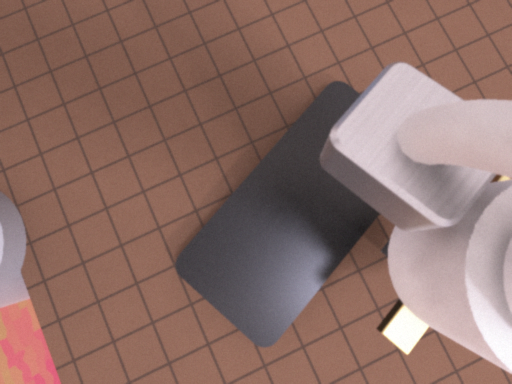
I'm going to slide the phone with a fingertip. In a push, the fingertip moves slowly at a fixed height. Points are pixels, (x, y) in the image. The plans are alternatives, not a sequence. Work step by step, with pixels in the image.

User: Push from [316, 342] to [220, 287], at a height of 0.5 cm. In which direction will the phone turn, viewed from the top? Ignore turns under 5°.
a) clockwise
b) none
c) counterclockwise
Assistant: Center of mass: [302, 207]
Looking along the push, its line passes 6.9 cm left of the center of mass.
Pushing on the left turns it clockwise.
Answer: a

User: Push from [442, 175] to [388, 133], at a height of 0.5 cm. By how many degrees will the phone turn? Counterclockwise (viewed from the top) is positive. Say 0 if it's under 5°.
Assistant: Center of mass: [302, 207]
Looking along the push, its line passes 7.6 cm right of the center of mass.
Pushing on the right turns it counterclockwise.
Answer: 15

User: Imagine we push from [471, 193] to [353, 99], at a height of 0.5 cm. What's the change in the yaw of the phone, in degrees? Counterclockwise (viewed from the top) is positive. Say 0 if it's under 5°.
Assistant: Center of mass: [302, 207]
Looking along the push, its line passes 7.9 cm right of the center of mass.
Pushing on the right turns it counterclockwise.
Answer: 29

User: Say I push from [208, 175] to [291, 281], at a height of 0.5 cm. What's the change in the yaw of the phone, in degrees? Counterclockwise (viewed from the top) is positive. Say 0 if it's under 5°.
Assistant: Center of mass: [302, 207]
Looking along the push, its line passes 3.5 cm right of the center of mass.
Pushing on the right turns it counterclockwise.
Answer: 39

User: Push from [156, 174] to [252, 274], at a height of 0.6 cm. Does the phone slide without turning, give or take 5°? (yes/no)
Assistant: Center of mass: [302, 207]
Looking along the push, its line passes 5.2 cm right of the center of mass.
Pushing on the right turns it counterclockwise.
Answer: no

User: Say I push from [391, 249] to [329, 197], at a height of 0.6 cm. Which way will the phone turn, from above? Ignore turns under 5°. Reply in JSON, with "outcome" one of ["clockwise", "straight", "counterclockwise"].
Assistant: Center of mass: [302, 207]
Looking along the push, its line passes 1.6 cm right of the center of mass.
Pushing on the right turns it counterclockwise.
Answer: {"outcome": "counterclockwise"}
